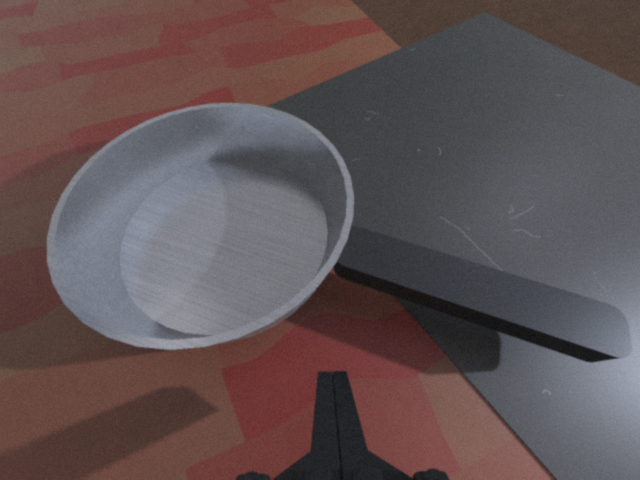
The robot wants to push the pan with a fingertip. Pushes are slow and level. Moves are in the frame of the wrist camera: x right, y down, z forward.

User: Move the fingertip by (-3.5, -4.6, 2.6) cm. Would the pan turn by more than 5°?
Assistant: No
